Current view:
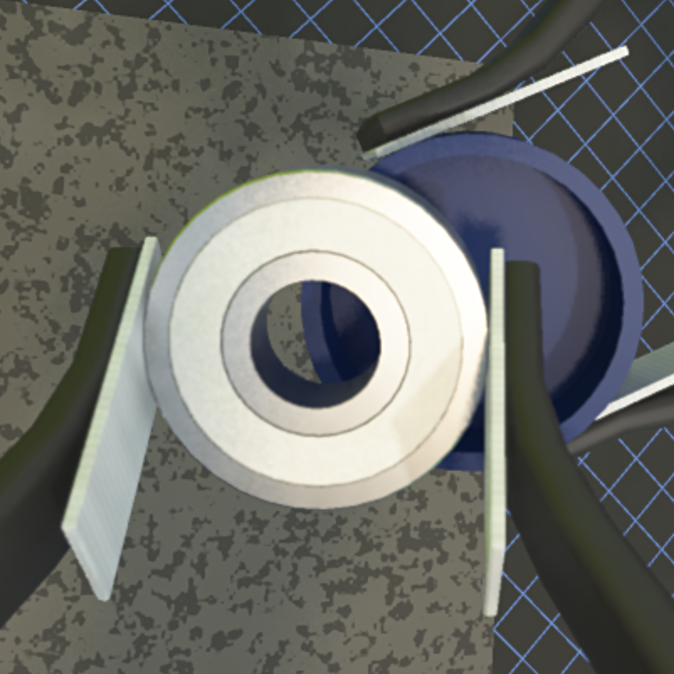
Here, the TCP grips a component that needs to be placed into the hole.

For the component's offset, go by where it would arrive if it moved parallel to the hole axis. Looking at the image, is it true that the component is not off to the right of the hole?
Yes
